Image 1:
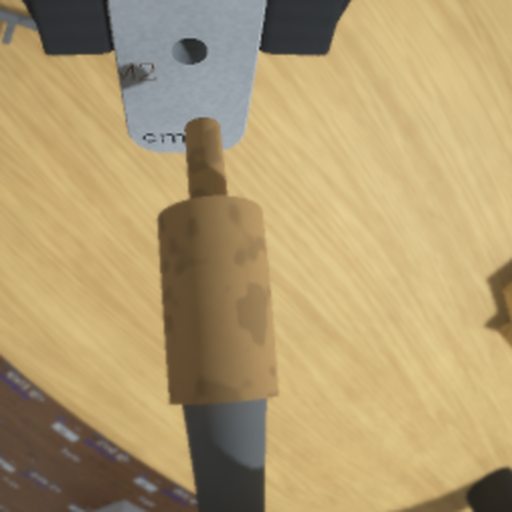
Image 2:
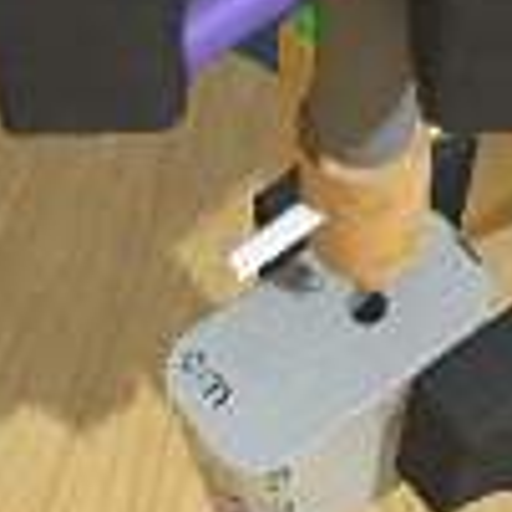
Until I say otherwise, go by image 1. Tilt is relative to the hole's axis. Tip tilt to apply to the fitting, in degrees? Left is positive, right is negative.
-3°
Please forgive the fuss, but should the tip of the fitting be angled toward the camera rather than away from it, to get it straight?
No
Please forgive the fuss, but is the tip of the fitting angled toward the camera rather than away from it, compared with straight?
Yes
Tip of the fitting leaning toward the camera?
Yes
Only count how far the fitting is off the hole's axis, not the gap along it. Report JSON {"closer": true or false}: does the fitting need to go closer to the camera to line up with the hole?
{"closer": true}
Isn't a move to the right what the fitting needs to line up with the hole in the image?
No
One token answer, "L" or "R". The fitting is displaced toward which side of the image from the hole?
R
